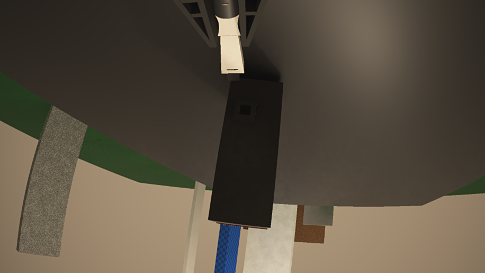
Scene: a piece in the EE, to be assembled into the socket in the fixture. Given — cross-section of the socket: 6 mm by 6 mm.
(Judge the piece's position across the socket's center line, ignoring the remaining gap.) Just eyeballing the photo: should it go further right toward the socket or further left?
It should go further right.

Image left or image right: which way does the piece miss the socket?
Image left
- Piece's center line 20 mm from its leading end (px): [231, 48]

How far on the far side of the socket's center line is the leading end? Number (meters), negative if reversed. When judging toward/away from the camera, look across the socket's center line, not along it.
+0.0066

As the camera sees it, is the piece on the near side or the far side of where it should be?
the far side
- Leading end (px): [233, 75]
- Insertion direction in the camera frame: [-0.01, 0.35, 0.94]
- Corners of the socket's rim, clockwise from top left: [240, 104], [251, 105], [250, 115], [239, 114]
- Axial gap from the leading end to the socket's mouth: 0.0238 m

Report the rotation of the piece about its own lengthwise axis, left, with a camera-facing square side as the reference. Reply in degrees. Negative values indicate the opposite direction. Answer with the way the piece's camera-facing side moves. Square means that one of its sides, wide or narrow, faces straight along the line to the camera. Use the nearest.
+6
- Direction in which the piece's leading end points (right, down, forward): [-0.01, 0.35, 0.94]
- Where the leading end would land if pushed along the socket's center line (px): [236, 100]
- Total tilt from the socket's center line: 0°
